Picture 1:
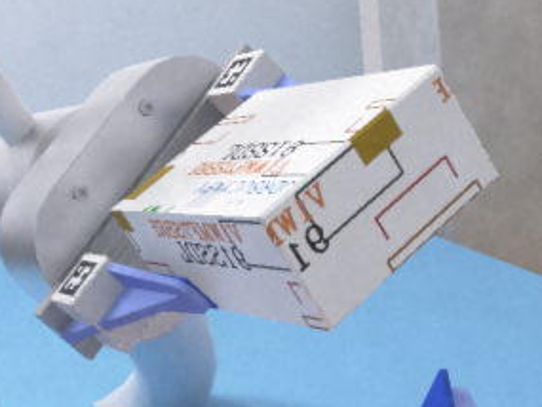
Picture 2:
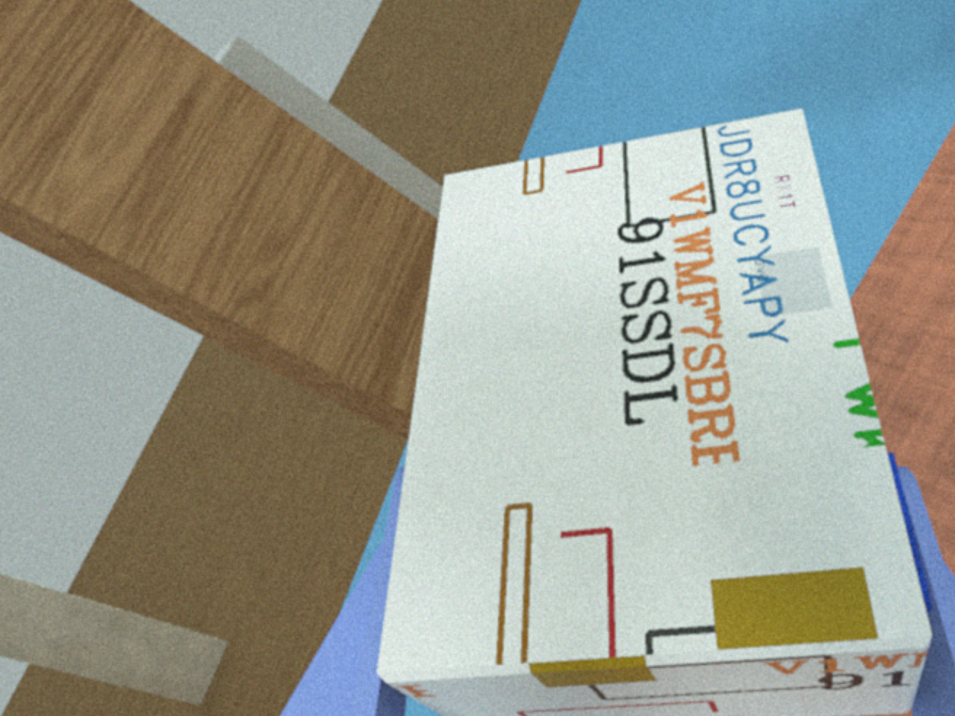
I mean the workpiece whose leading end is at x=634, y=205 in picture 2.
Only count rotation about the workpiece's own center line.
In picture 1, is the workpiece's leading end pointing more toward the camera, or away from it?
Toward
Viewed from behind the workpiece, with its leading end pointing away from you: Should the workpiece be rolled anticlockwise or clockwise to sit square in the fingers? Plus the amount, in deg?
Clockwise, 14°
